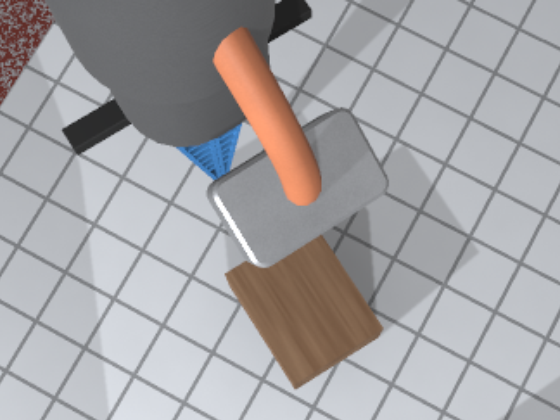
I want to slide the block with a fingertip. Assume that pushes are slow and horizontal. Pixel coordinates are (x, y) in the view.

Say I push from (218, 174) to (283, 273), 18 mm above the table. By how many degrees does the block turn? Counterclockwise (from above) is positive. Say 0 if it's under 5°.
0
